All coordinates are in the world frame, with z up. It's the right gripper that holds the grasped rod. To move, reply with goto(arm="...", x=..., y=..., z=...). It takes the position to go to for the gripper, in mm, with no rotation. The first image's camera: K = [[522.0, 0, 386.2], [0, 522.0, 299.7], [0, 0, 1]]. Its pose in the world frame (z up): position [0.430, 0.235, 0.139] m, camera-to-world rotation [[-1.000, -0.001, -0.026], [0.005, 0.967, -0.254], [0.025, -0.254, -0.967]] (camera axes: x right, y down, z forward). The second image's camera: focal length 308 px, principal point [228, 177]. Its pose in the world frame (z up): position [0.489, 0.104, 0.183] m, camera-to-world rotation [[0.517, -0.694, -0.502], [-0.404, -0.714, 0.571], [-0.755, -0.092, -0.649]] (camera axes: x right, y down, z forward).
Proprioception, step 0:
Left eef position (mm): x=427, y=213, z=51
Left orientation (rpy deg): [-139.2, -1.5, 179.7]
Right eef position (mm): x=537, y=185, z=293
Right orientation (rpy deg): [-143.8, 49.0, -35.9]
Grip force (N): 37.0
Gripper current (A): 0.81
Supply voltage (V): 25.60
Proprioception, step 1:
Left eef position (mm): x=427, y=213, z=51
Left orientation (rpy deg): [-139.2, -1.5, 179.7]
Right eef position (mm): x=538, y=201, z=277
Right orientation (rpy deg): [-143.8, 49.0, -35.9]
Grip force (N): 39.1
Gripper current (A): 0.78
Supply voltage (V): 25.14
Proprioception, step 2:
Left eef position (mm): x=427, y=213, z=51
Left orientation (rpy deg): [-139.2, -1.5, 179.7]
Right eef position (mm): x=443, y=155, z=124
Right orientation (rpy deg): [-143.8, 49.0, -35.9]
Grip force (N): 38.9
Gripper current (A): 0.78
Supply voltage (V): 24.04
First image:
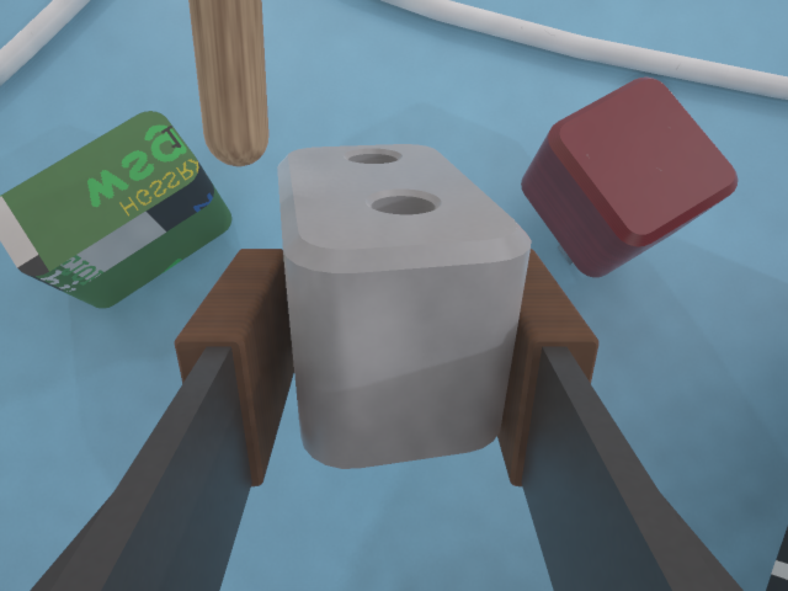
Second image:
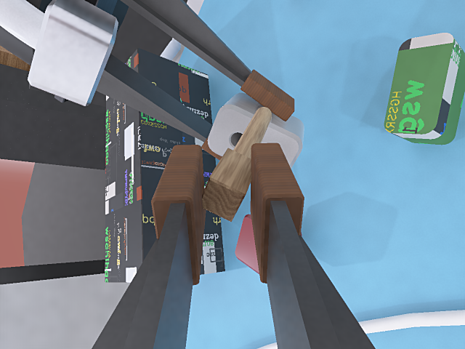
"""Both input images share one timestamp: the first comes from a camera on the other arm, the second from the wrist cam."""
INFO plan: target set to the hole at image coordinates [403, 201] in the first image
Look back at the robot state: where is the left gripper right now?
x=427, y=213, z=51

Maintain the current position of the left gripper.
goto(arm="left", x=427, y=213, z=51)

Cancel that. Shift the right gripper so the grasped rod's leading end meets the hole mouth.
goto(arm="right", x=422, y=159, z=123)

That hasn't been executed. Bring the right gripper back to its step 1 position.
goto(arm="right", x=538, y=201, z=277)
